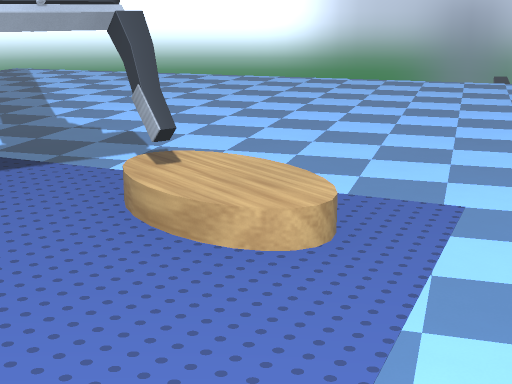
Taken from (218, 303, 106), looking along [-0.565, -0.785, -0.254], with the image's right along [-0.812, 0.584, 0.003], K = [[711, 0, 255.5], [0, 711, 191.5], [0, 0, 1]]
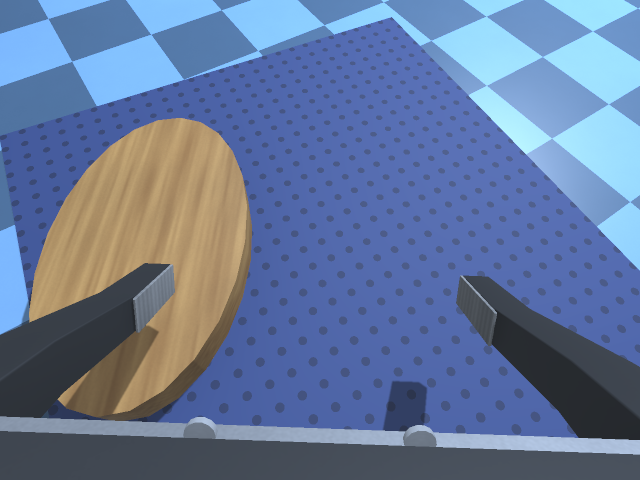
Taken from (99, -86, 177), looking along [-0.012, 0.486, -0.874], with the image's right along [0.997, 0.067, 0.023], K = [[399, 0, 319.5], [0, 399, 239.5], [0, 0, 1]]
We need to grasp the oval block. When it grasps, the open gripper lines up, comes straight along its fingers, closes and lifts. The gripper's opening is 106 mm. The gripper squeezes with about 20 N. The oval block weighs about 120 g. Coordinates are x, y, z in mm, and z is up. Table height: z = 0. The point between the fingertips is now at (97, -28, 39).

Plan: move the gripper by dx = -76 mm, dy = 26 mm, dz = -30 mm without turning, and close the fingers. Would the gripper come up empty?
No.

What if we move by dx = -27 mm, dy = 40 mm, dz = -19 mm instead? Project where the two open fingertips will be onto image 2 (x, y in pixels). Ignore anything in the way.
(150, 211) and (378, 220)

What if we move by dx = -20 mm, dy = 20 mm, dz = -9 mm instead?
(144, 239) and (397, 249)
